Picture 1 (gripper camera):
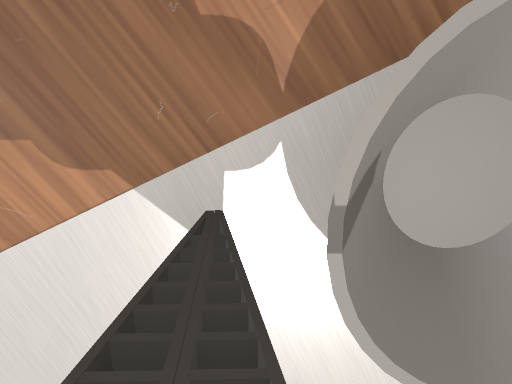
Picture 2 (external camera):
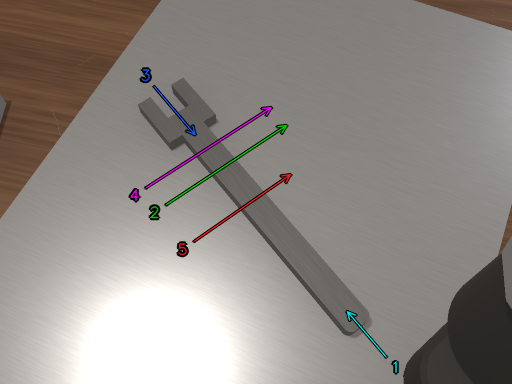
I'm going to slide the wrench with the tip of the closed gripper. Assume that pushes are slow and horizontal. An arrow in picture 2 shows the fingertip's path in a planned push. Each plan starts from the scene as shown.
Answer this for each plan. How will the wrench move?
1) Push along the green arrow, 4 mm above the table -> It slides, and turns clockwise by about 30° (seen from above).
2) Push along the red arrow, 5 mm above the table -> It slides, and turns counterclockwise by about 25° (seen from above).
